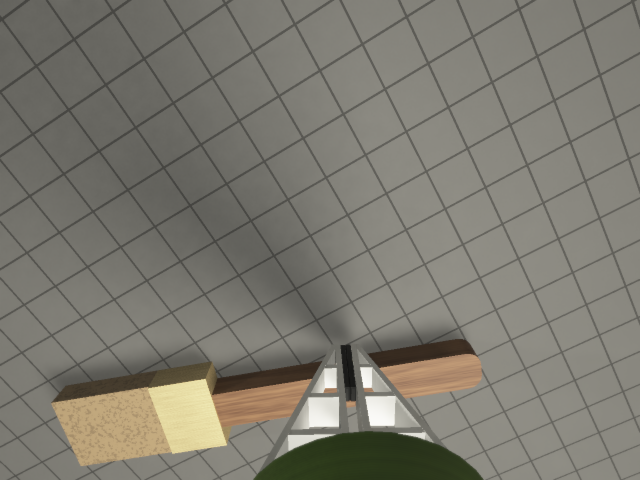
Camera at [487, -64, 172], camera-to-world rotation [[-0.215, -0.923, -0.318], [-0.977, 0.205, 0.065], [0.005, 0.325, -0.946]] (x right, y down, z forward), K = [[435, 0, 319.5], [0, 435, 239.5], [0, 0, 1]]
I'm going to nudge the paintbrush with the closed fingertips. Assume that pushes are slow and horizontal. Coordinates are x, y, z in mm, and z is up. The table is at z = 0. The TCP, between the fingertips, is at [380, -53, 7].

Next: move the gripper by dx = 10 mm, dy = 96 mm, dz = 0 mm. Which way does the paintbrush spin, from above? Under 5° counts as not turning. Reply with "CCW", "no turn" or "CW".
no turn
